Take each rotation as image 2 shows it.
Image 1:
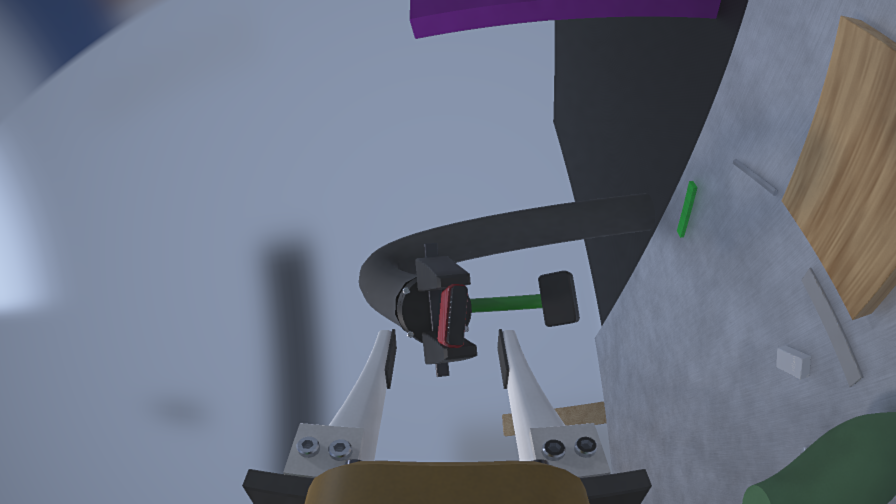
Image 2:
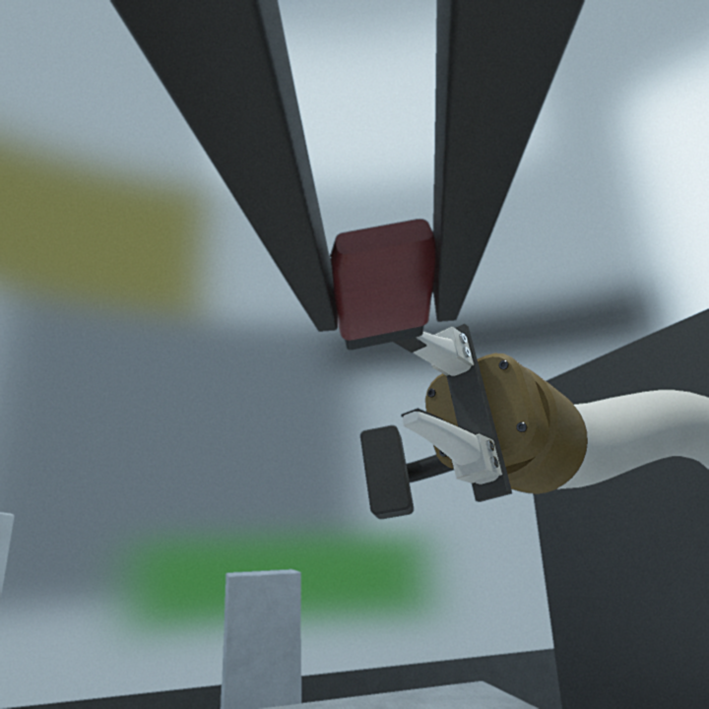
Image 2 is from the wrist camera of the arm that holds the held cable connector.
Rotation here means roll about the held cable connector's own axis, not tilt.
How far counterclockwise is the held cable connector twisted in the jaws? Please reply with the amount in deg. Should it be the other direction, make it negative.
11
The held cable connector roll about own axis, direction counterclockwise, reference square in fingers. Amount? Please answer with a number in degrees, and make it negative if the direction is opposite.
11
